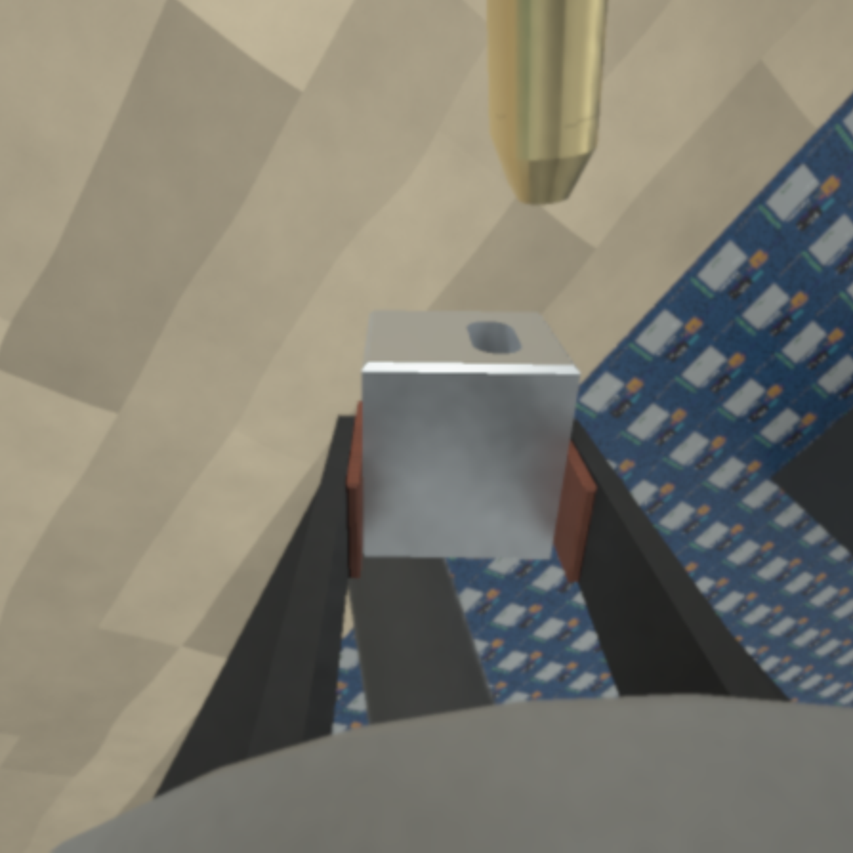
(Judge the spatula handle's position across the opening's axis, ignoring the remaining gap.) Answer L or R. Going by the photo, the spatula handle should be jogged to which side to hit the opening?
L
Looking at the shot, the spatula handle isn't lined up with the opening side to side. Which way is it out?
Right
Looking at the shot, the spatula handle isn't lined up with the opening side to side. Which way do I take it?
Left
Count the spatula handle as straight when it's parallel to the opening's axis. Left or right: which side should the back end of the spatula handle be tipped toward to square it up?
Right
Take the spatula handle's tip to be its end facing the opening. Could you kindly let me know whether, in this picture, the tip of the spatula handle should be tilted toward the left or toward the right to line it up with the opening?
The tip should be tilted toward the left.
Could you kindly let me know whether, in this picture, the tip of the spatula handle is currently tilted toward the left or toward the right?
The tip is tilted toward the right.
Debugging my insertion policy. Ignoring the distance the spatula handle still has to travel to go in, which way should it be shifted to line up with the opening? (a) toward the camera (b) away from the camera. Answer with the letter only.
b
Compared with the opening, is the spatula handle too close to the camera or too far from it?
Too close
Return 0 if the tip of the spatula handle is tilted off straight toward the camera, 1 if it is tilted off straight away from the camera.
1
